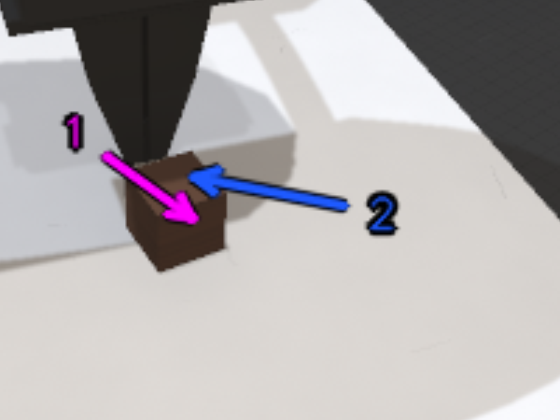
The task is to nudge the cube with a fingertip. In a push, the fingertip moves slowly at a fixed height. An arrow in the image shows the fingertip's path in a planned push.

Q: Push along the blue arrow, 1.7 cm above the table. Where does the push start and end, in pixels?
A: From [343, 205] to [194, 177]

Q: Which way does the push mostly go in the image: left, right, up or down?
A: left

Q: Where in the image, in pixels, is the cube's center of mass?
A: [175, 210]

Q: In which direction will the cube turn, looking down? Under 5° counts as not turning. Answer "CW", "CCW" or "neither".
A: CCW
